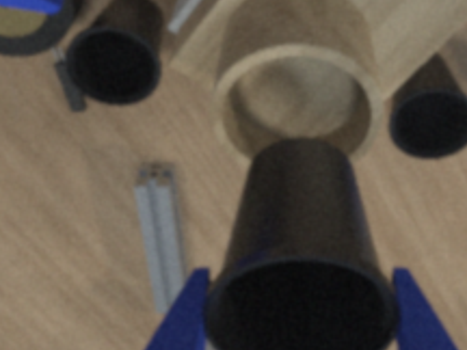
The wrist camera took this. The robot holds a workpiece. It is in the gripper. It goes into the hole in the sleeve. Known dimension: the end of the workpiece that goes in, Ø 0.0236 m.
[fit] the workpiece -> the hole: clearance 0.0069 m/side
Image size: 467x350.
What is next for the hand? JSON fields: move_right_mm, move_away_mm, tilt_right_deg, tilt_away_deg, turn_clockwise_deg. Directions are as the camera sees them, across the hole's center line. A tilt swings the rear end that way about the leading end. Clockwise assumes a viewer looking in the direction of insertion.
{"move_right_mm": -1.0, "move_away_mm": 1.9, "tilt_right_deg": 0, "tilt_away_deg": 0, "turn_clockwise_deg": 0}
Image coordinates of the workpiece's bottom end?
[300, 179]
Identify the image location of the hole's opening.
[296, 117]
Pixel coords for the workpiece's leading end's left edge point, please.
[246, 178]
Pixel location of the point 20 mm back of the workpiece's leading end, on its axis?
[301, 255]
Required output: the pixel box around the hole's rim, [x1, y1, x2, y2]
[221, 55, 371, 173]
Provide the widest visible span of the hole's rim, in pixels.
150
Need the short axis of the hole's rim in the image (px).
117
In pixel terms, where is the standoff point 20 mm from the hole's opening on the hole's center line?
[296, 176]
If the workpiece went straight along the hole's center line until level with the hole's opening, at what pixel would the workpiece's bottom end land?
[300, 111]
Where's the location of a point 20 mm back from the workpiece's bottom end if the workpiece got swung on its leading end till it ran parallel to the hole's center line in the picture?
[300, 256]
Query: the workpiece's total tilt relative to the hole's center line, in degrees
0
